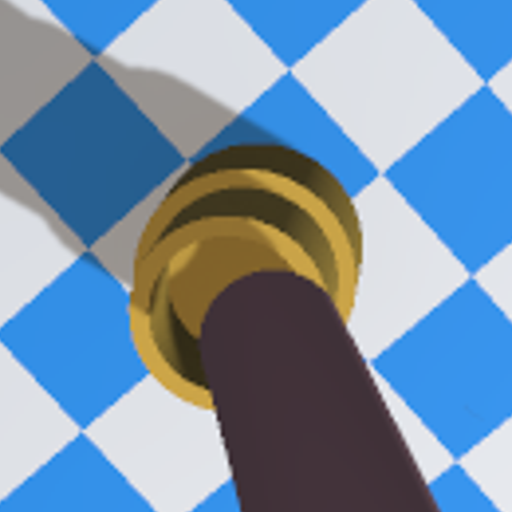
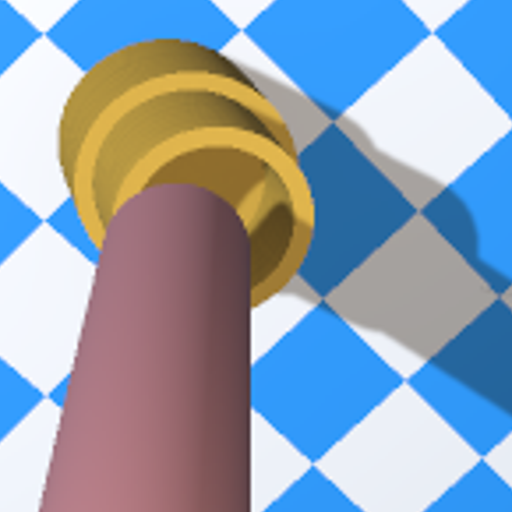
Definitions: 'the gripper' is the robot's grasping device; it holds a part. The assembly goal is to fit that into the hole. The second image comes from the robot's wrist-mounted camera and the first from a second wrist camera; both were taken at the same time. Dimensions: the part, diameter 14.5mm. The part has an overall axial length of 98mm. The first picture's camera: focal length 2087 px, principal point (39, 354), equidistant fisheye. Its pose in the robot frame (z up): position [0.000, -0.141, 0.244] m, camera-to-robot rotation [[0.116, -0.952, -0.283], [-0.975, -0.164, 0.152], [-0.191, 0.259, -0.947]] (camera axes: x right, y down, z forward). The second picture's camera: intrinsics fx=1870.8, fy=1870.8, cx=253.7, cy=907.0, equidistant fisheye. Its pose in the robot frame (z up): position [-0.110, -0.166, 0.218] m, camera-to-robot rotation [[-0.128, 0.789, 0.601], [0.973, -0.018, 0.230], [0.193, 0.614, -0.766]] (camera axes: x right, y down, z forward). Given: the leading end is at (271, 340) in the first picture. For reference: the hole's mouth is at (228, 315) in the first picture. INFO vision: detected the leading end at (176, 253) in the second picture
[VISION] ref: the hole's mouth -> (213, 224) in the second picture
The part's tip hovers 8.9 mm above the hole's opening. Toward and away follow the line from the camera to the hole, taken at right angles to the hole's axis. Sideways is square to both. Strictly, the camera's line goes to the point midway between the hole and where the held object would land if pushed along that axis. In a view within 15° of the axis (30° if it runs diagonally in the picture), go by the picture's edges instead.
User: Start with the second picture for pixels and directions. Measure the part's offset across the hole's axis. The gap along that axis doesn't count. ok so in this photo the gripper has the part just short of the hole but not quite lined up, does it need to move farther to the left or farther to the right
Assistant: farther to the right
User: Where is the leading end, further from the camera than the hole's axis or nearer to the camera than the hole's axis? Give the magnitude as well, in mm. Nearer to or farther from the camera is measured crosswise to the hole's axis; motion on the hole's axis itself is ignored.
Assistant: Nearer, 2.4 mm
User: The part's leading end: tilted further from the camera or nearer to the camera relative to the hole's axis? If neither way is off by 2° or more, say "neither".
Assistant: Further
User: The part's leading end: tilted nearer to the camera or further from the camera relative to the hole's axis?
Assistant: Further
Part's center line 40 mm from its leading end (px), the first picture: (323, 477)
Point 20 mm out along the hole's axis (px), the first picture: (206, 366)
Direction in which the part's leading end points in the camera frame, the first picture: [0.00, -0.29, 0.96]
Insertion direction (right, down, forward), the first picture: [0.19, -0.26, 0.95]
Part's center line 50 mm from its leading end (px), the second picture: (152, 453)
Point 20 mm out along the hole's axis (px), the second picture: (251, 287)
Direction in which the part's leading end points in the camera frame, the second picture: [0.00, -0.61, 0.80]
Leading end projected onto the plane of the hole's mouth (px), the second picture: (162, 226)
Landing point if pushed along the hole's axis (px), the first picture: (279, 318)
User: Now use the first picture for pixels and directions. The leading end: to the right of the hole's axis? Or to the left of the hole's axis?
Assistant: Right
